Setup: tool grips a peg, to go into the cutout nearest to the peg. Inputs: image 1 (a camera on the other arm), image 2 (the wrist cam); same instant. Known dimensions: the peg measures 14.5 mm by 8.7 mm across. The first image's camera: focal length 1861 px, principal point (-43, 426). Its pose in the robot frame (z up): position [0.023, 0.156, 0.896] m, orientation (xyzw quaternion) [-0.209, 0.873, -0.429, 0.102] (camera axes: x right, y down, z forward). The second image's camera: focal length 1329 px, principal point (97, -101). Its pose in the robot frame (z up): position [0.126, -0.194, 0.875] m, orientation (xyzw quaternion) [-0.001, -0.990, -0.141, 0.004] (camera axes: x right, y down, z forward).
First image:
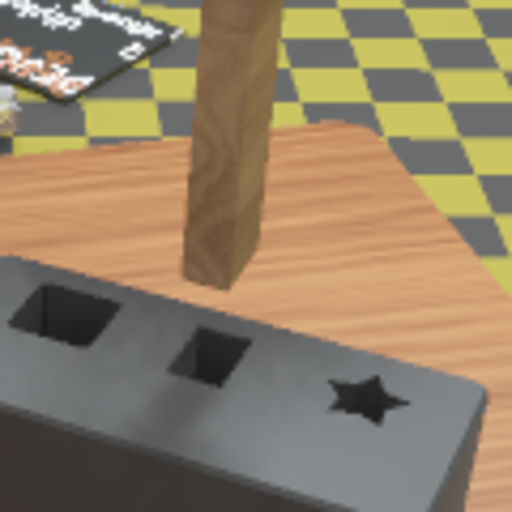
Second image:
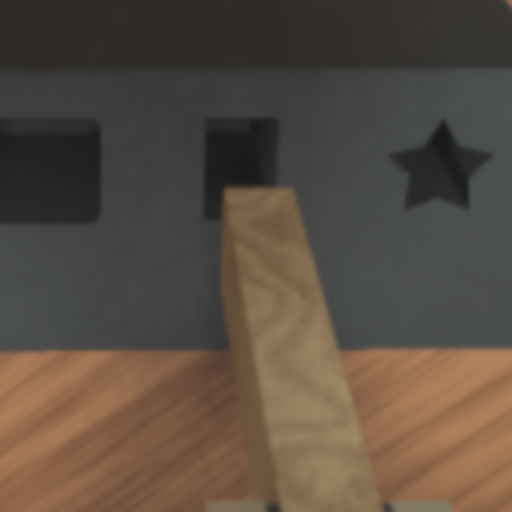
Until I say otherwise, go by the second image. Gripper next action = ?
It's lined up and straight, so push it straight in.
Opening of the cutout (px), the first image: (210, 355)
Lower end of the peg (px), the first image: (219, 267)
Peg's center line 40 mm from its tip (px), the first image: (239, 55)
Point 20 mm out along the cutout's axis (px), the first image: (220, 260)
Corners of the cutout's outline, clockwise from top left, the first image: (199, 325), (252, 340), (221, 387), (167, 371)
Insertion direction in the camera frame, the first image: [0.00, 0.79, 0.61]
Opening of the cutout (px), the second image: (240, 170)
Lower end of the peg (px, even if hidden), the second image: (255, 235)
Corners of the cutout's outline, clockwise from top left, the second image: (206, 119), (278, 119), (274, 220), (203, 220)
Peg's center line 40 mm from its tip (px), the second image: (301, 450)
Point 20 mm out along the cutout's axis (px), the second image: (258, 245)
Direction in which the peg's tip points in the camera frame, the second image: [0.00, -0.29, 0.96]
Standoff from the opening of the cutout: 18.2 mm
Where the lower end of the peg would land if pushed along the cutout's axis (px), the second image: (240, 168)
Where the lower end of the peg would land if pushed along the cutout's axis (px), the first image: (210, 354)
